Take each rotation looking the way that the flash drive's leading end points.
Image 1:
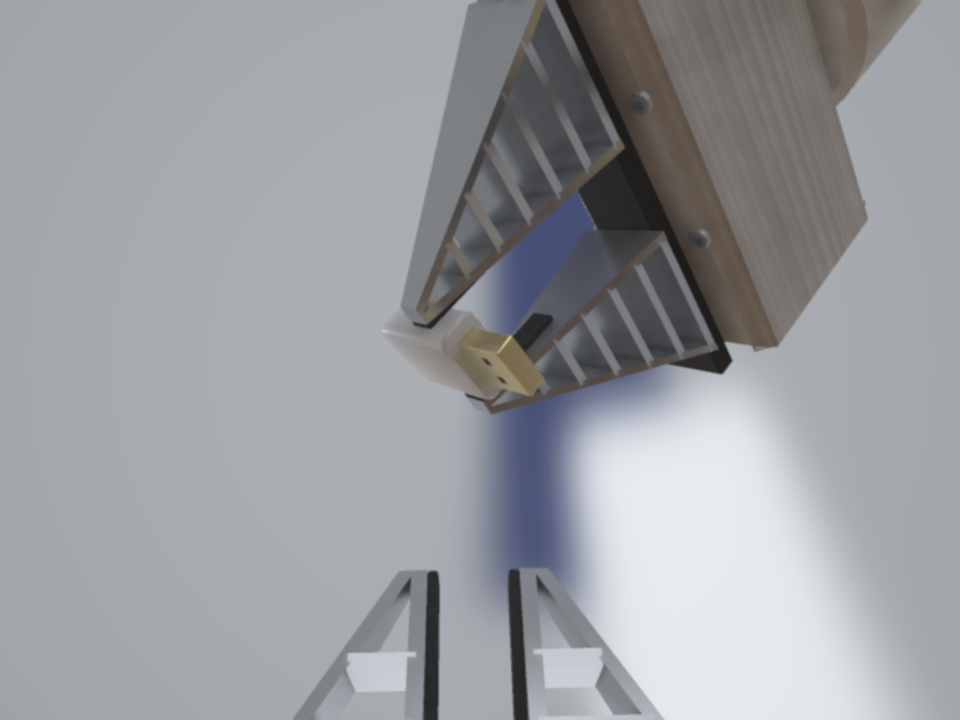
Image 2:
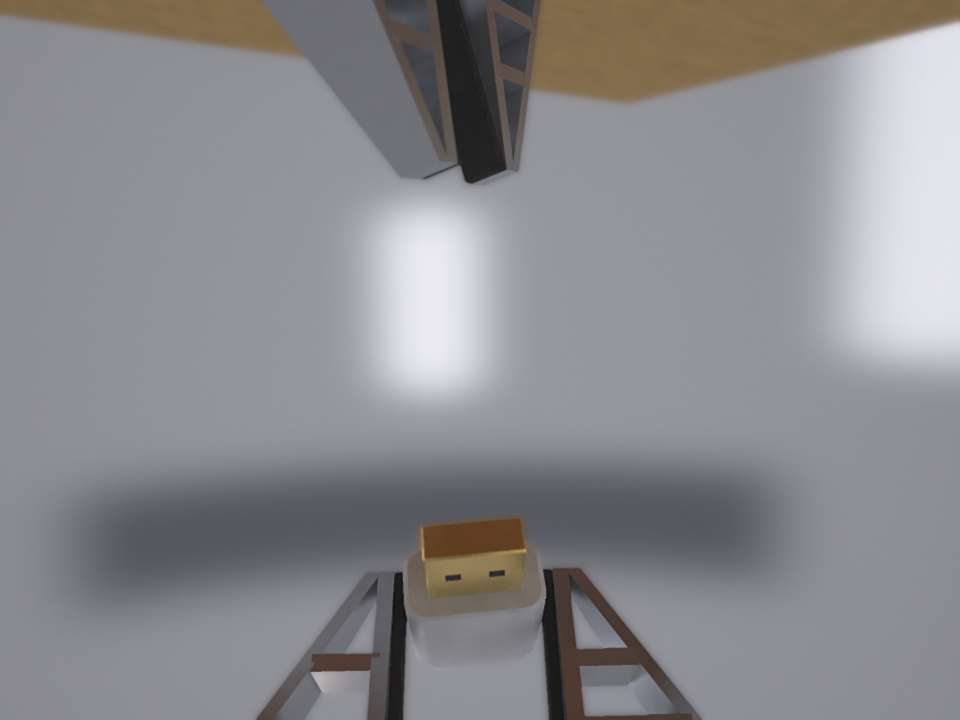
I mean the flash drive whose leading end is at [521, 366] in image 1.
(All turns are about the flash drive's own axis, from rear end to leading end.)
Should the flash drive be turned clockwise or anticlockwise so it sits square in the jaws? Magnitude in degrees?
Anticlockwise, 5°
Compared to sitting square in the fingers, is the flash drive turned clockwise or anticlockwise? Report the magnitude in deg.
Clockwise, 5°
